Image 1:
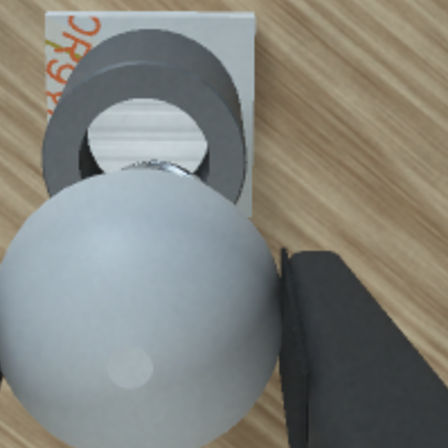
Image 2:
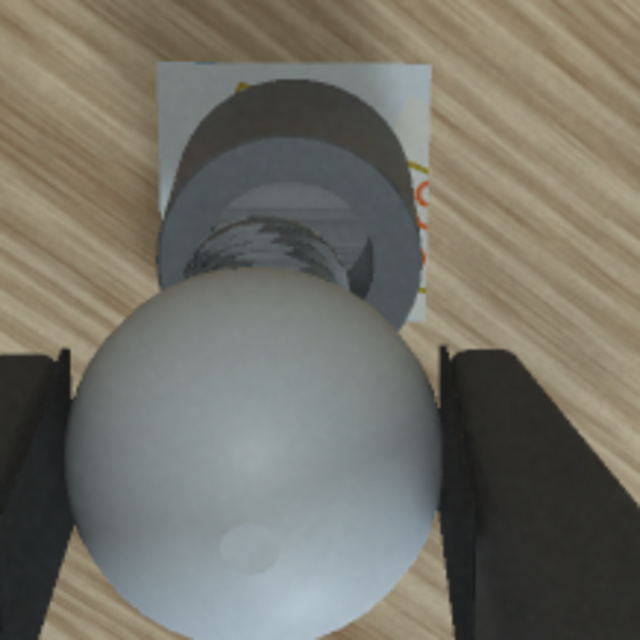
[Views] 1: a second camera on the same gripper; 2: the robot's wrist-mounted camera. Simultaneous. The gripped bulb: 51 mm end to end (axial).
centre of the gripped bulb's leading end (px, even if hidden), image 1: (154,221)
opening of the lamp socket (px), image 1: (144,162)
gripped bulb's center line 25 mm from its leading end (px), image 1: (144,281)
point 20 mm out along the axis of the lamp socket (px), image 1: (138,203)
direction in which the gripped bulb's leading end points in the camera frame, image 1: [0.00, -0.26, 0.96]
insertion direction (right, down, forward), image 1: [-0.01, -0.29, 0.96]
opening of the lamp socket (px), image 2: (289,263)
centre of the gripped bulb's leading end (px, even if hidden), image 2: (264,292)
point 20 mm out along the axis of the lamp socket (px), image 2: (284,328)
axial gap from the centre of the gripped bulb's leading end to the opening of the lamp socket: 18.1 mm
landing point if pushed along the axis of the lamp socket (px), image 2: (270,237)
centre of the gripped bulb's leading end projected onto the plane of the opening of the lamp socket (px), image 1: (158,182)
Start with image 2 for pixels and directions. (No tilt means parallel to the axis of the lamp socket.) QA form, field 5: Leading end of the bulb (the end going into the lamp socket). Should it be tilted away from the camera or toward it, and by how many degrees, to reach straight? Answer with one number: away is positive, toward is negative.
1.8°
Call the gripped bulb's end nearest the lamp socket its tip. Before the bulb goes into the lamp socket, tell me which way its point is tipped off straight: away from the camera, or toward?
Toward
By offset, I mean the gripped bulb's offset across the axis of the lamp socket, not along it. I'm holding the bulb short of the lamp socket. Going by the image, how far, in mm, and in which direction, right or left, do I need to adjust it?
2.2 mm, right
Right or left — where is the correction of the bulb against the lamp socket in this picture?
Right
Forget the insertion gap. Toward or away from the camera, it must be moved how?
Away from the camera
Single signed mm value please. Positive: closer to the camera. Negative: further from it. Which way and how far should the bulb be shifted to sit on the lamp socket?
-2.8
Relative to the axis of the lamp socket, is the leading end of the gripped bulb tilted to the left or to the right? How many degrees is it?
1.0° left
